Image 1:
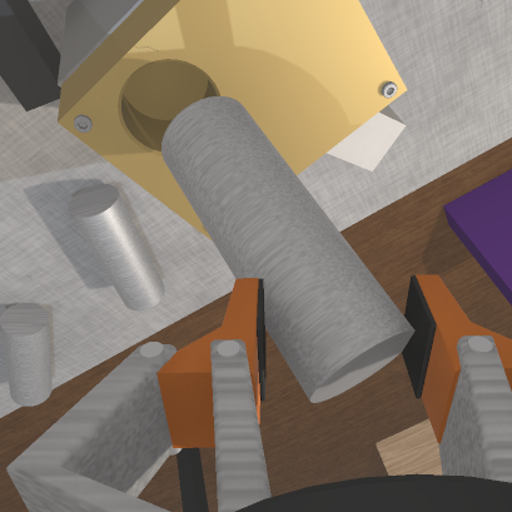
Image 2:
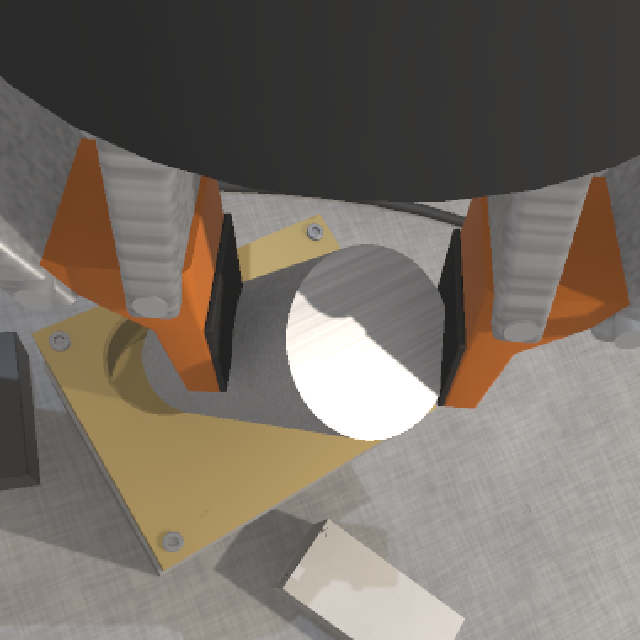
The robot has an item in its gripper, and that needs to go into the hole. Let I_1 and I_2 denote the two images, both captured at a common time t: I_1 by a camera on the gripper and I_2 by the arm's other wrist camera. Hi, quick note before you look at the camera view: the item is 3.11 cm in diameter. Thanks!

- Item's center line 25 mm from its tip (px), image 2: [232, 354]
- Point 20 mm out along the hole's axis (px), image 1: [178, 141]
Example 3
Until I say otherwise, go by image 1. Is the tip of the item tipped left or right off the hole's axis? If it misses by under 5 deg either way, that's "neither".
Left
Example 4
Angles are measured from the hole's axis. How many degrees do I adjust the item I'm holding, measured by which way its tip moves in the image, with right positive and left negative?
14.4°
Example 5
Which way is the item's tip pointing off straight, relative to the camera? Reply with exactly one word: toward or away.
toward
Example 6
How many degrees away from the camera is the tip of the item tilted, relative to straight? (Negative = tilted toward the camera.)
-15.6°
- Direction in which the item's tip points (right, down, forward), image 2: [-0.52, -0.03, 0.86]
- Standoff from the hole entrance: 15 mm
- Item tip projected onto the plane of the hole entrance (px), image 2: [196, 372]
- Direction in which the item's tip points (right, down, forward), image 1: [-0.49, -0.76, 0.42]
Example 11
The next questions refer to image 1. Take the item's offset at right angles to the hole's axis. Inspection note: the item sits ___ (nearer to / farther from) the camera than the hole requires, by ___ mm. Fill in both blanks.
Farther from, 4 mm
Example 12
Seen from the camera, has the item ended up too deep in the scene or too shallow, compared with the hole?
Too deep
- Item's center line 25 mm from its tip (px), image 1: [243, 191]
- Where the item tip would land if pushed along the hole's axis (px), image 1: [200, 116]
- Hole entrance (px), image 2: [165, 357]
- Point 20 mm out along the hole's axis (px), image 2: [167, 334]
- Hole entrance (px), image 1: [171, 111]
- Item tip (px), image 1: [206, 138]
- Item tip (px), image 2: [200, 357]
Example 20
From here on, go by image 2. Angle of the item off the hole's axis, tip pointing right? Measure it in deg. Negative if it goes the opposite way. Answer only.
-16.0
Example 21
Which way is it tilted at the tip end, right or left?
left
